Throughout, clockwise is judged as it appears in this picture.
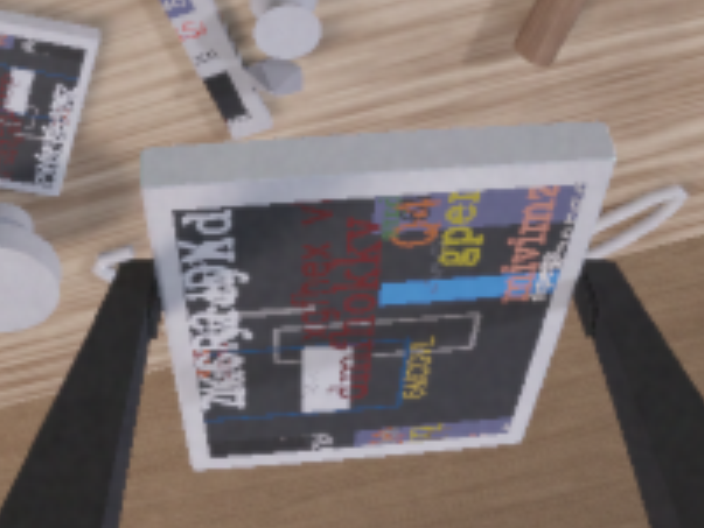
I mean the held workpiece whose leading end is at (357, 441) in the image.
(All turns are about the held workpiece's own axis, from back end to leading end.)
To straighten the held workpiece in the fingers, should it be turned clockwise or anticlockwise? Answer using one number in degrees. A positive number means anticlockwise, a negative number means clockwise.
-5
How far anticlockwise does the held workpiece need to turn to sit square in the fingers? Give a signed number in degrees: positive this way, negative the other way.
-5
